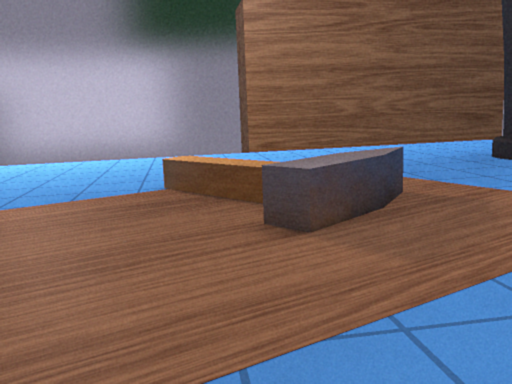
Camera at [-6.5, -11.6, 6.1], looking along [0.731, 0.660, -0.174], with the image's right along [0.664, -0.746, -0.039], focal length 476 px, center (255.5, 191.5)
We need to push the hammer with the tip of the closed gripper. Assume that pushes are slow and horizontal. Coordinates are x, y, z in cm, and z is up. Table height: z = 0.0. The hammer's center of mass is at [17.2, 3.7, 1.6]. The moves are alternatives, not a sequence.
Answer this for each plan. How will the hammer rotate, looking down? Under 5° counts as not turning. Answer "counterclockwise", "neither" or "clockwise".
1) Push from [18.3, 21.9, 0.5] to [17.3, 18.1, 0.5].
neither
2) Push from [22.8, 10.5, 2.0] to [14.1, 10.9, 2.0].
counterclockwise
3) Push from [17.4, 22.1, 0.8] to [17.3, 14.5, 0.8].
neither
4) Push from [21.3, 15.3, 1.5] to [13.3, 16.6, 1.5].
counterclockwise
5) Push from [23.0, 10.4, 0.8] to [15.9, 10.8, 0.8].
counterclockwise
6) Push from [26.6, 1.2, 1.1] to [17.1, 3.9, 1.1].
counterclockwise
